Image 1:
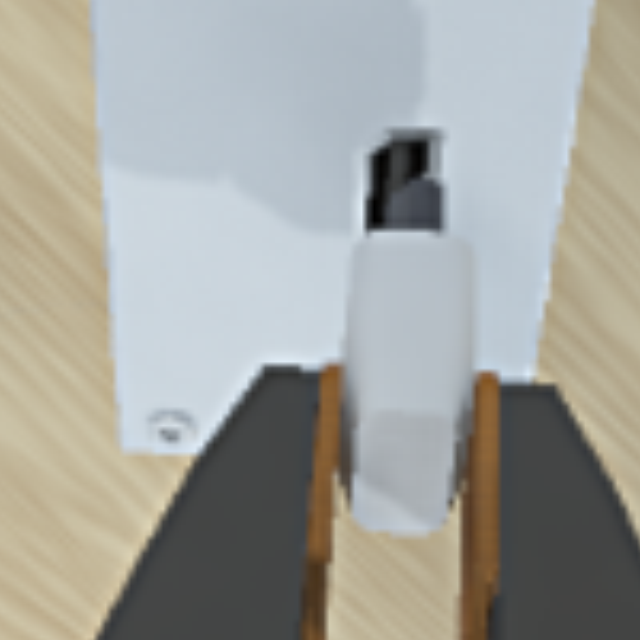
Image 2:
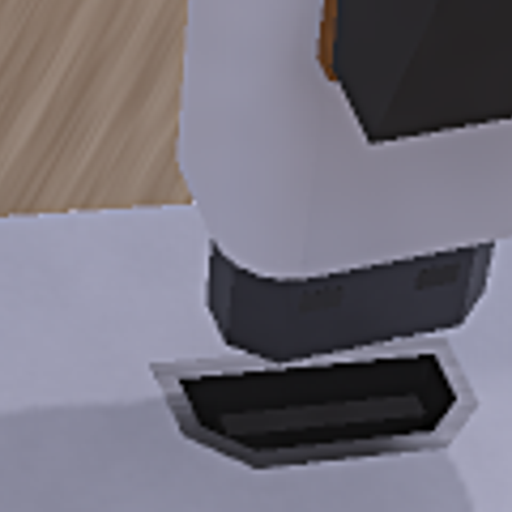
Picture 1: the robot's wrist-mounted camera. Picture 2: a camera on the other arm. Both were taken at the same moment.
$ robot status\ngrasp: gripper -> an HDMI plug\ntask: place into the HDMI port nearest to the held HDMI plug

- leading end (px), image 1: [412, 243]
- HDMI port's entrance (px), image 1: [395, 196]
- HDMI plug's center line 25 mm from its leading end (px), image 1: [404, 448]
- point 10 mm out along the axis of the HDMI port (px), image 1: [391, 283]
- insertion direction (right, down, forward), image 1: [0.05, -0.80, 0.60]
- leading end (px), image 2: [353, 314]
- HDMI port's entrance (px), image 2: [327, 404]
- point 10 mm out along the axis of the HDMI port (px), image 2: [376, 258]
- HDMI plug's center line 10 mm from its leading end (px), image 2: [376, 165]
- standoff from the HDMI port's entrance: 0.5 cm
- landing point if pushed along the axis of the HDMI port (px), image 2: [331, 378]
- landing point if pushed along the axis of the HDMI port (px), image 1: [413, 205]
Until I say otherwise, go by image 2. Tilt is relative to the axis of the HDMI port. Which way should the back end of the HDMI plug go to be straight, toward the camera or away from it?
Away from the camera, by 5.6°.
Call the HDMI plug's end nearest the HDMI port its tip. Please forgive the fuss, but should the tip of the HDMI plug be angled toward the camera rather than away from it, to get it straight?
Yes
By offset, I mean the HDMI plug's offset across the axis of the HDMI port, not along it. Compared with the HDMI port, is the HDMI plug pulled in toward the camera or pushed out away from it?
Pushed out
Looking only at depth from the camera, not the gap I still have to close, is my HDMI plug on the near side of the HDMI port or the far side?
It's on the far side.
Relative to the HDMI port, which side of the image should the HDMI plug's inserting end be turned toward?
Left
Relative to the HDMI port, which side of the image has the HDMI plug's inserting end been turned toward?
Right
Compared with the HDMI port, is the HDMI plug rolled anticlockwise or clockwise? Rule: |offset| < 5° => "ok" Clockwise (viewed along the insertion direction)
ok
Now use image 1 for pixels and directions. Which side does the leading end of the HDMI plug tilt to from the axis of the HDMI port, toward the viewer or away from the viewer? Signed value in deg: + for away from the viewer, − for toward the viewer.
8.7
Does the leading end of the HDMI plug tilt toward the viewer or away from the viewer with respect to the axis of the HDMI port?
away
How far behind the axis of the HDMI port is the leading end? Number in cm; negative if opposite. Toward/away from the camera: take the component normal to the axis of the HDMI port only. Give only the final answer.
0.1
